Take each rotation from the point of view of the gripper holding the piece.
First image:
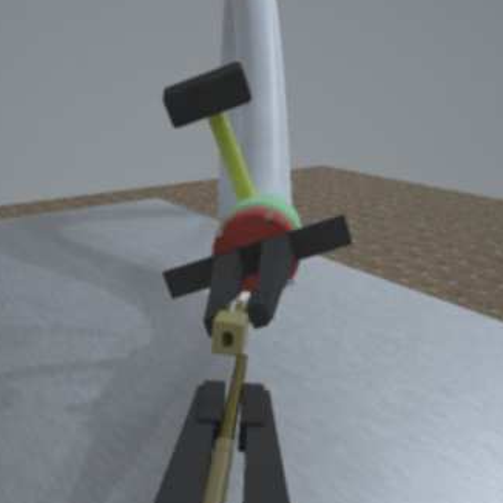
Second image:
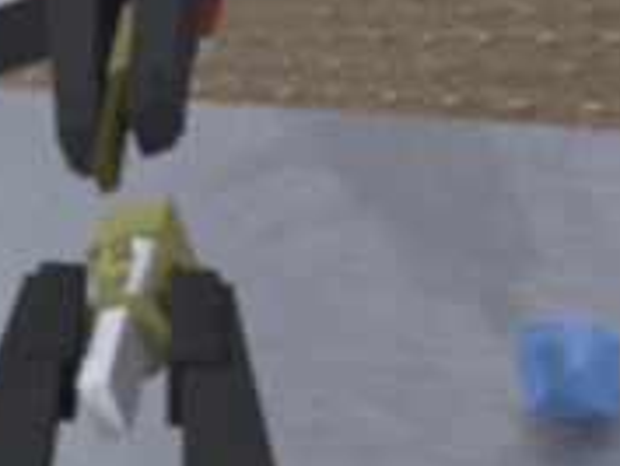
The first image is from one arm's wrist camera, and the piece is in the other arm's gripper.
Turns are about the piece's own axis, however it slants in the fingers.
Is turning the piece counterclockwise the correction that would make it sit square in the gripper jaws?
No

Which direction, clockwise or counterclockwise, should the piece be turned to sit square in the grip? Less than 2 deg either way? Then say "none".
Clockwise
